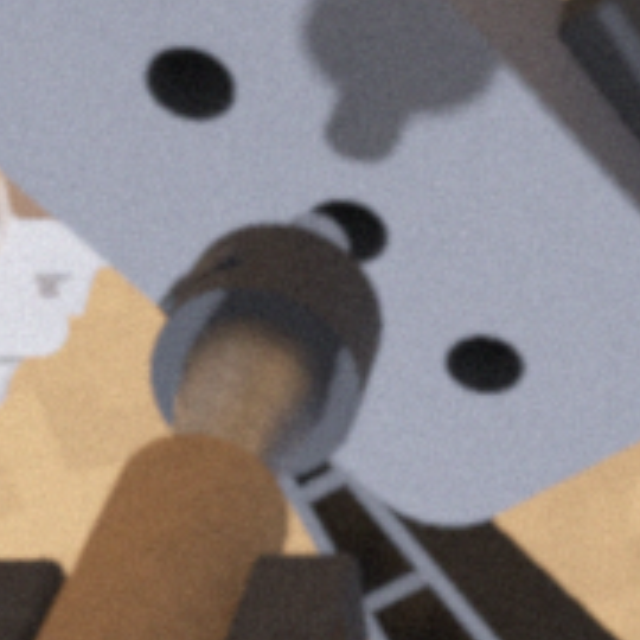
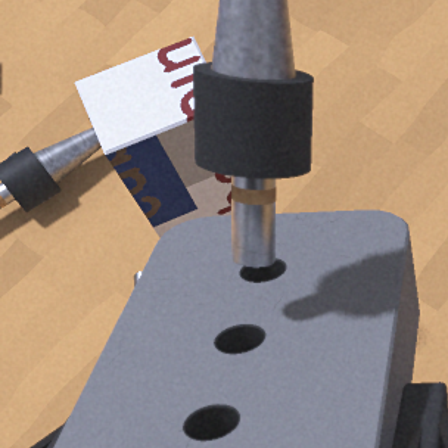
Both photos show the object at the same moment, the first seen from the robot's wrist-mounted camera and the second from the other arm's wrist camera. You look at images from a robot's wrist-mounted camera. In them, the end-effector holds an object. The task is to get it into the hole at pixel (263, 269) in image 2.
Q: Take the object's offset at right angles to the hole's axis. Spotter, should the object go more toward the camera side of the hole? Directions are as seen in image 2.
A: No
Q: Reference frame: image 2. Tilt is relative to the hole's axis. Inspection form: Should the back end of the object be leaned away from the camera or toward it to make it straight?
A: The back end should be leaned 11° toward the camera.
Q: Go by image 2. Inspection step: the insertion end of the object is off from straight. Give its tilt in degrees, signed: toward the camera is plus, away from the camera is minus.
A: 11°
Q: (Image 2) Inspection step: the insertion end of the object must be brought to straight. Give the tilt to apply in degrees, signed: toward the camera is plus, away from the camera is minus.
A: -11°
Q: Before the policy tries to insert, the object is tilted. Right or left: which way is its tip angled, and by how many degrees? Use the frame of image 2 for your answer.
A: Left, 13 degrees
